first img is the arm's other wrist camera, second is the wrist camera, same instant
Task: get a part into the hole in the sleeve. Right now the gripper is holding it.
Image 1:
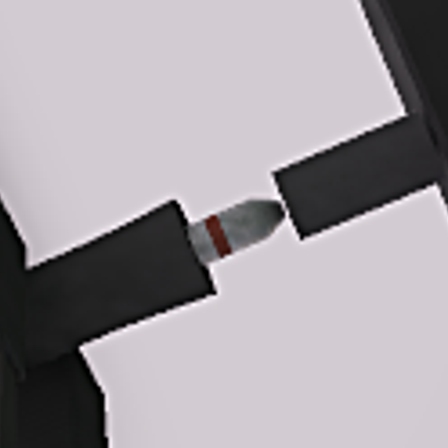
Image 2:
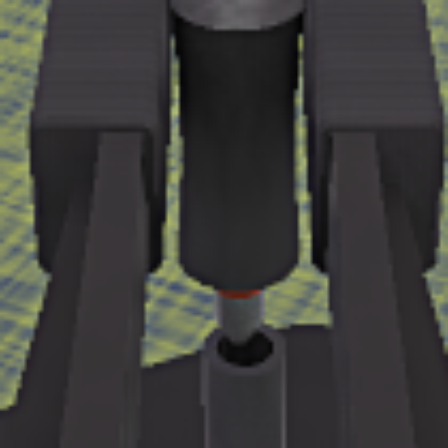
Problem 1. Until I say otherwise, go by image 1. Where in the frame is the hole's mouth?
(286, 206)
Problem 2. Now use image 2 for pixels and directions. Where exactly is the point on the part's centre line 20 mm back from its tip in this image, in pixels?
(238, 175)
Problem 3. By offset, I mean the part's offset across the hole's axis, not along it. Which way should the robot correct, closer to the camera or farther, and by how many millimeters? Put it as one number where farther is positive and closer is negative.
-1 mm
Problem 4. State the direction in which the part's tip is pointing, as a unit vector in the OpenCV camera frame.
[0.00, 0.84, 0.54]
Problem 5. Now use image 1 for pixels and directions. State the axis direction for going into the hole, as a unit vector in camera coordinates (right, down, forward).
[0.90, -0.39, -0.18]
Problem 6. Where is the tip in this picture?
(283, 208)
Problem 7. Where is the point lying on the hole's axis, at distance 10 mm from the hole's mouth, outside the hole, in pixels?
(203, 241)
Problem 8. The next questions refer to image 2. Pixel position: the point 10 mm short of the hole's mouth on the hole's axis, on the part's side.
(245, 268)
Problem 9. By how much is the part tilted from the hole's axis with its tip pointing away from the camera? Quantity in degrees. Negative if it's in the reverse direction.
1
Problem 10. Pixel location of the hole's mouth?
(244, 347)
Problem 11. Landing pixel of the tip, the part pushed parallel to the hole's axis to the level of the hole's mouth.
(239, 340)
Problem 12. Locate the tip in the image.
(239, 336)
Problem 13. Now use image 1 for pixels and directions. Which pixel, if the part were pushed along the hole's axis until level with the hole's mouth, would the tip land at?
(286, 206)
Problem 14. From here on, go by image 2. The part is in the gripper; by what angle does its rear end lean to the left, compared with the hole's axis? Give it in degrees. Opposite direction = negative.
0
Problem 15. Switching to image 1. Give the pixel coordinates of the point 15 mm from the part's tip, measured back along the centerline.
(161, 260)
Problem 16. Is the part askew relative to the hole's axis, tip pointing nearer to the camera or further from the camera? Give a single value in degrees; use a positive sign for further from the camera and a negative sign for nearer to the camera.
1
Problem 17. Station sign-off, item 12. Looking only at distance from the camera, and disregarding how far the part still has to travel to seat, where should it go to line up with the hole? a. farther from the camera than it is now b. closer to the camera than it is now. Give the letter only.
b
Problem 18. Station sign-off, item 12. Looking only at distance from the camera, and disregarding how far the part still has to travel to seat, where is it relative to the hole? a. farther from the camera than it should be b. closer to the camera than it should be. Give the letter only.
a
